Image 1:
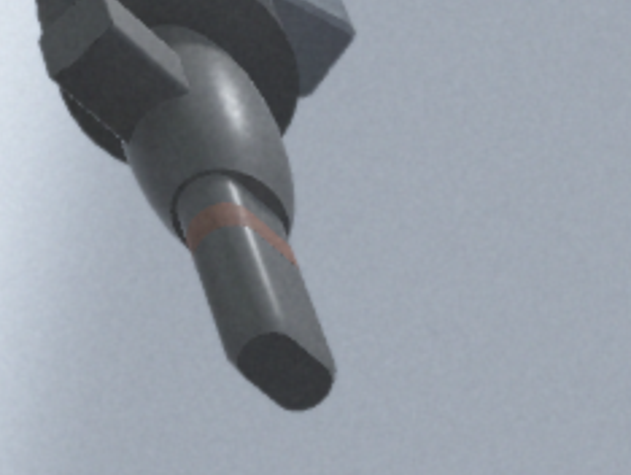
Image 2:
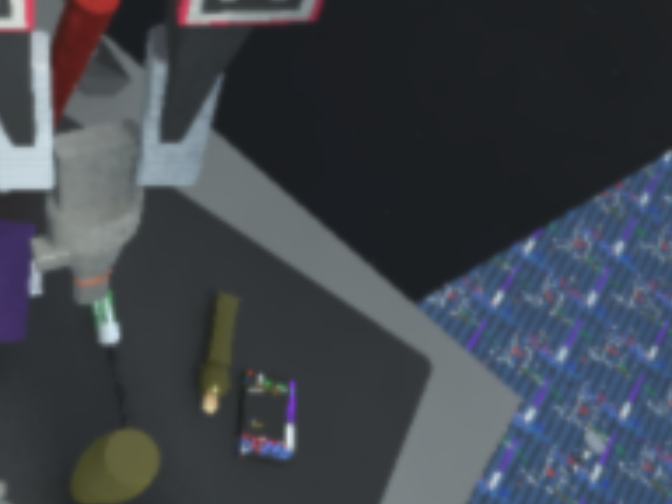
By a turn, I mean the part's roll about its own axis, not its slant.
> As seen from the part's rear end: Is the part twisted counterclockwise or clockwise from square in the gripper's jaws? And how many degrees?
Counterclockwise, 14°

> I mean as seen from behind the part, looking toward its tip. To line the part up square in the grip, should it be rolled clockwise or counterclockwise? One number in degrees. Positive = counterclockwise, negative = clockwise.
-14
